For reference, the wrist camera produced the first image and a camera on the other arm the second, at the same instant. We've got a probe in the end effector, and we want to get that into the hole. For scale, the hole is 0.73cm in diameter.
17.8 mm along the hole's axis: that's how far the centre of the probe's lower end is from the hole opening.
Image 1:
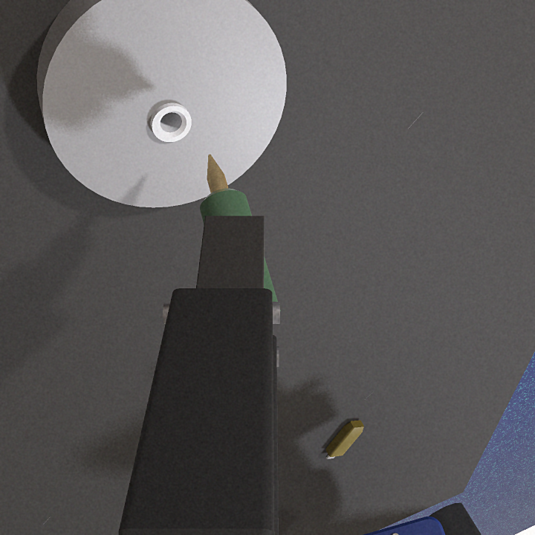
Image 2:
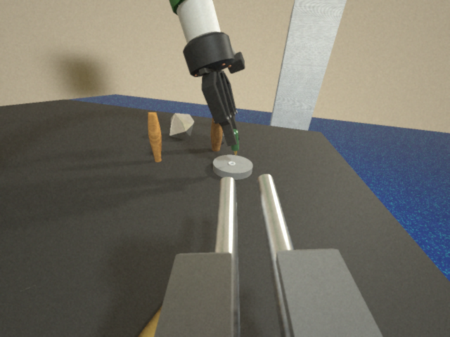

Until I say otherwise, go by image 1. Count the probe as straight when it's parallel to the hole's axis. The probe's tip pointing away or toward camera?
toward
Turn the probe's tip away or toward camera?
away
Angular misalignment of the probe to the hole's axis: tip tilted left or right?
Right
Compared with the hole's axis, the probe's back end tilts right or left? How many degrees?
Left, 11°
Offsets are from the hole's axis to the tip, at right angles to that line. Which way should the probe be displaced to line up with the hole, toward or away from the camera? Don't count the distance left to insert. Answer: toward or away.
toward
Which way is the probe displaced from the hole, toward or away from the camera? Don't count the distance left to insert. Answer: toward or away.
away
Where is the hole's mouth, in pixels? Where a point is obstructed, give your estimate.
[172, 124]
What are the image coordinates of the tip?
[209, 154]
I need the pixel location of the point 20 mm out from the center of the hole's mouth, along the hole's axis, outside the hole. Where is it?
[189, 158]
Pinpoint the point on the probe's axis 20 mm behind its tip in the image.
[225, 209]
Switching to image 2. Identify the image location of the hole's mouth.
[231, 163]
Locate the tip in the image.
[235, 155]
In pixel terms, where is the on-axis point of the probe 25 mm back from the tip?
[234, 145]
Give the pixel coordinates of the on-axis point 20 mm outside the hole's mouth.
[232, 153]
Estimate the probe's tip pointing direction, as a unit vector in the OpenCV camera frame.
[0.11, 0.69, 0.71]
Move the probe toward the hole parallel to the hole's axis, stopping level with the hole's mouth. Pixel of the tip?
[234, 164]
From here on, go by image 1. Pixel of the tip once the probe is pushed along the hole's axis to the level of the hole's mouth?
[193, 125]
